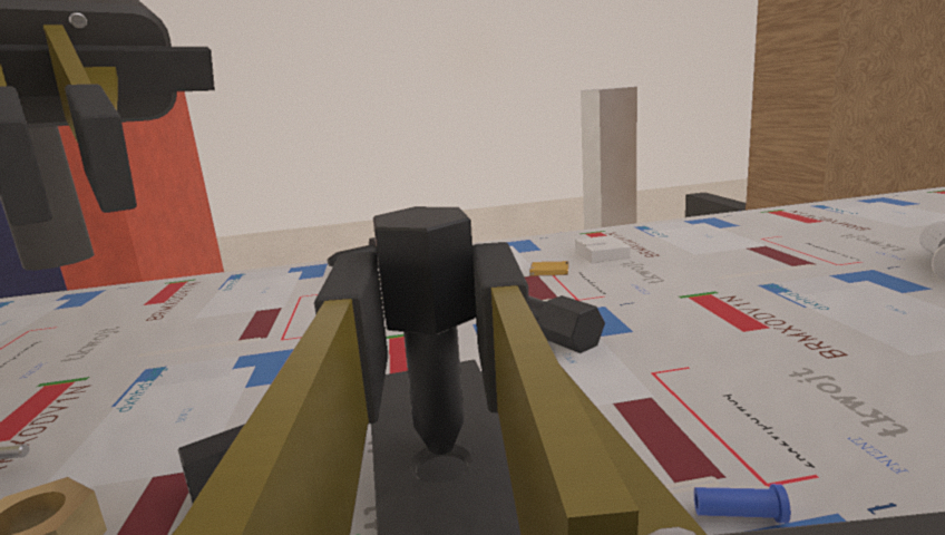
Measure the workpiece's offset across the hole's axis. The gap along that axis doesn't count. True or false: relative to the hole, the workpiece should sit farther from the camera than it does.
False

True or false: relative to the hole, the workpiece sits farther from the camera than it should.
True

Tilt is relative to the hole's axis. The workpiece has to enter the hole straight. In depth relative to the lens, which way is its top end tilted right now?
Toward the lens

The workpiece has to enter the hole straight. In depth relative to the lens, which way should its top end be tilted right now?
Away from the lens
